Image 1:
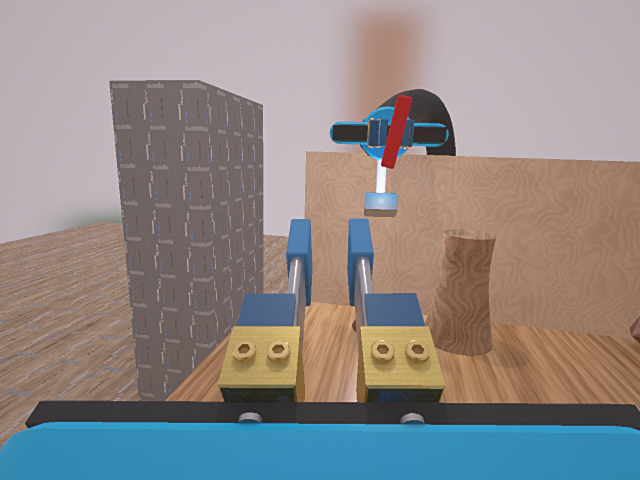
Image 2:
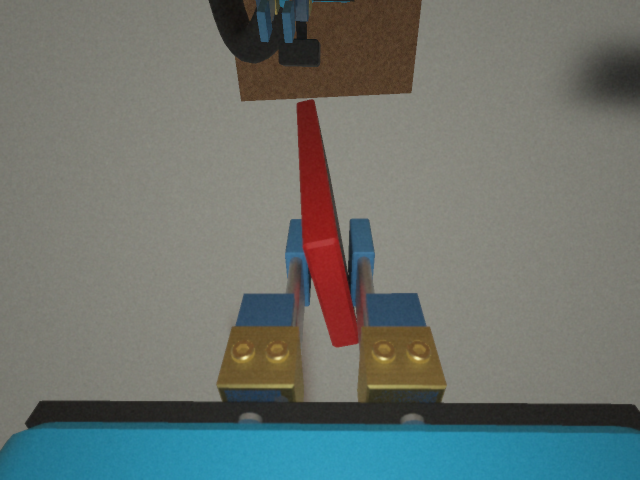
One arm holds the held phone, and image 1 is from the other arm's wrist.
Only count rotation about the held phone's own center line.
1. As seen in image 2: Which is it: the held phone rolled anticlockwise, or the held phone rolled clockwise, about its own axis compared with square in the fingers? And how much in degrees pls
anticlockwise, 10°
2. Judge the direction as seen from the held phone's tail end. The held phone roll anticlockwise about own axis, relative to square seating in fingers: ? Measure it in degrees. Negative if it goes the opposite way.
10
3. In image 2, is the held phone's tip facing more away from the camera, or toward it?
away
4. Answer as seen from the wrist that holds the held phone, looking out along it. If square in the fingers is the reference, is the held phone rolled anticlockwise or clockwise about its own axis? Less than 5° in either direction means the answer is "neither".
anticlockwise
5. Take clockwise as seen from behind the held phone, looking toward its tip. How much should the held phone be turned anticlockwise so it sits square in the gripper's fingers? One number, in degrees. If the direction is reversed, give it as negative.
-10
